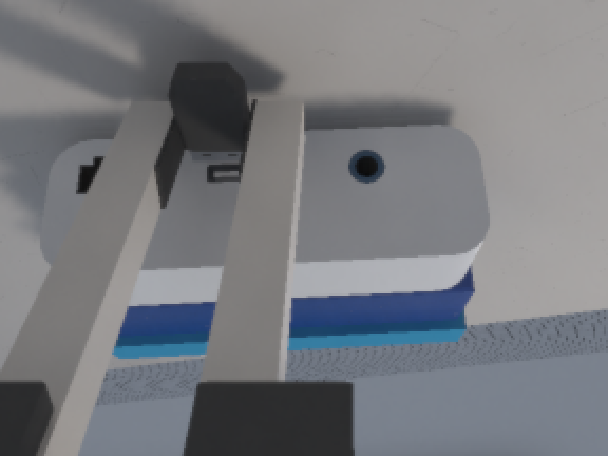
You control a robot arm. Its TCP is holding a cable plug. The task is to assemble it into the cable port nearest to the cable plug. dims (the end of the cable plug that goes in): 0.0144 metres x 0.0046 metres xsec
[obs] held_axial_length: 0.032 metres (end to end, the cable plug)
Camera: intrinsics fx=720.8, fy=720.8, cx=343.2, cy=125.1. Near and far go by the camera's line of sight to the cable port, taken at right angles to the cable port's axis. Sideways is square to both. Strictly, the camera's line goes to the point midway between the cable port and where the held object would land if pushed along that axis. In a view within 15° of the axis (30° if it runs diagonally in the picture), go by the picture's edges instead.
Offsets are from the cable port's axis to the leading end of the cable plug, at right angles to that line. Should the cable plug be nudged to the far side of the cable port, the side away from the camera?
No

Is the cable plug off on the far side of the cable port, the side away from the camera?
Yes

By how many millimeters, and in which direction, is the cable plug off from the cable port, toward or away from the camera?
1.7 mm away from the camera

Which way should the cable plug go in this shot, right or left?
It should go right.

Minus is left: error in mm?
-1.9 mm

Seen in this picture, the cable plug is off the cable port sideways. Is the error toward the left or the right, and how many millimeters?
Toward the left, 1.9 mm

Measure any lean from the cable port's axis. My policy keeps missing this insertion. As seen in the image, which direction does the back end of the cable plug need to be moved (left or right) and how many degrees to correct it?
Left, 3 degrees

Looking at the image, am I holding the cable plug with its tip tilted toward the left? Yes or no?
Yes

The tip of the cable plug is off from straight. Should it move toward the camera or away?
away

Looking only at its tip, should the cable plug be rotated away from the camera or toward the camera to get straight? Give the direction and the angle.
Away from the camera, 9°
